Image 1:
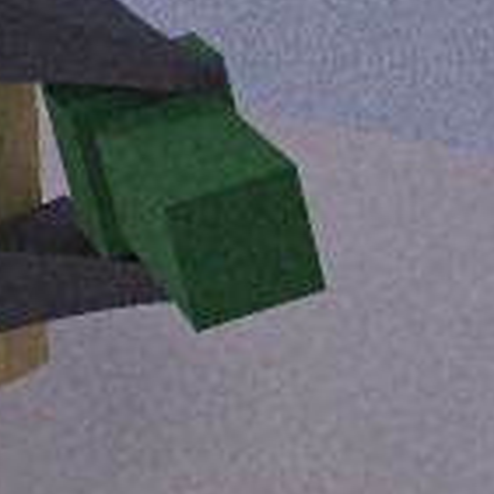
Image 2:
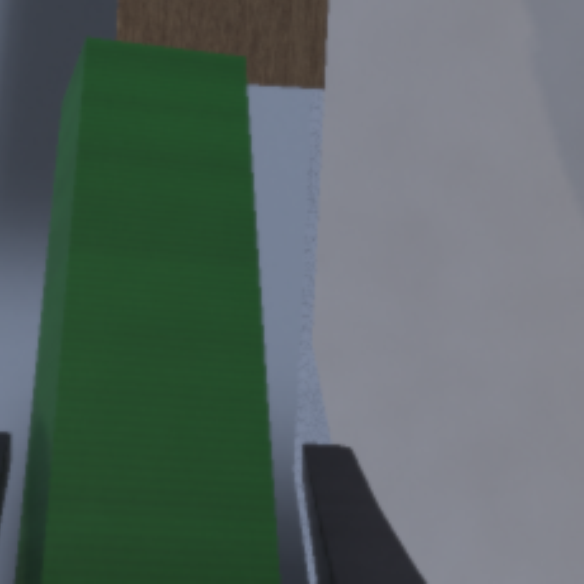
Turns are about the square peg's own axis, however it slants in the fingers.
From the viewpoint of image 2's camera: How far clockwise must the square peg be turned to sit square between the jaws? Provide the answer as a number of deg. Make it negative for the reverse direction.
-13
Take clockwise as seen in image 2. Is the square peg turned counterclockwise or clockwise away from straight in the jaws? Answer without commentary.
Clockwise
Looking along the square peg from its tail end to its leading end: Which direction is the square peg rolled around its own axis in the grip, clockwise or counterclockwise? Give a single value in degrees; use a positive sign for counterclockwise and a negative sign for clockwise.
-13
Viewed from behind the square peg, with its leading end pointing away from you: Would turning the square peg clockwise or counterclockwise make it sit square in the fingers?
Counterclockwise
